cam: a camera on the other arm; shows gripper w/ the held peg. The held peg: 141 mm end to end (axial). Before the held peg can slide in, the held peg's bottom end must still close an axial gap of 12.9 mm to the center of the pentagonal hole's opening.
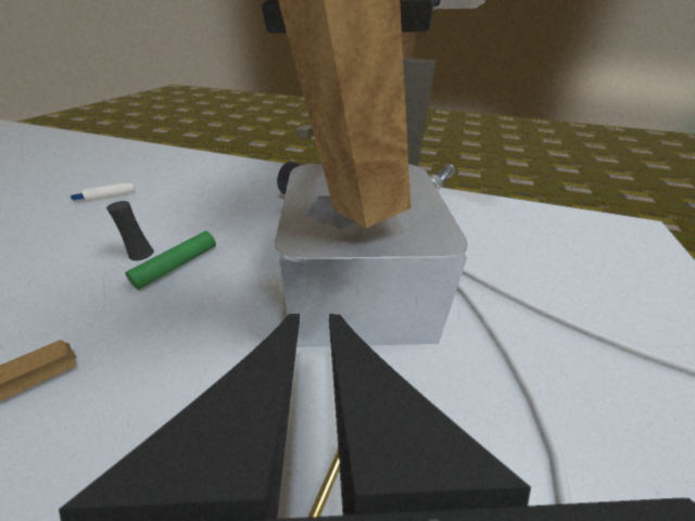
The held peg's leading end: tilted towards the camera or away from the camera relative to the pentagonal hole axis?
Away
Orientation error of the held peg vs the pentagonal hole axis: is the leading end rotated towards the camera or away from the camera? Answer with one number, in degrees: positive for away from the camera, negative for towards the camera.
7
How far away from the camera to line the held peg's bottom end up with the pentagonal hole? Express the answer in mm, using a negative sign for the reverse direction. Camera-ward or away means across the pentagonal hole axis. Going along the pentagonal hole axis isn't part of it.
14
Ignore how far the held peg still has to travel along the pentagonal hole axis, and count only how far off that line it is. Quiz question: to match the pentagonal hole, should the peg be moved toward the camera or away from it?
Away from it
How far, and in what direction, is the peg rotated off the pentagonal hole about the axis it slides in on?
15 degrees clockwise
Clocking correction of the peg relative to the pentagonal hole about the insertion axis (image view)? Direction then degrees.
CCW 15 deg
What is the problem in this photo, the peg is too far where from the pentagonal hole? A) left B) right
B
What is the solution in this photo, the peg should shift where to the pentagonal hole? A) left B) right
A
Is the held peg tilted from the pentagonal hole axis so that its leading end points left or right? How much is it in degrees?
Right, 12°
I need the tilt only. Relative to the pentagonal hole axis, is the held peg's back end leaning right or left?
Left
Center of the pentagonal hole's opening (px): (338, 209)
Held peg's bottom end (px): (373, 201)
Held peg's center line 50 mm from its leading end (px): (355, 89)
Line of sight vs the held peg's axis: 55°
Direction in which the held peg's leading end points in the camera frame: [0.19, 0.69, 0.70]
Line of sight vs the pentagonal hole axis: 61°
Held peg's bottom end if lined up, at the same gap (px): (338, 187)
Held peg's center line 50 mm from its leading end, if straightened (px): (382, 82)
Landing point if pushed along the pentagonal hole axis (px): (371, 224)
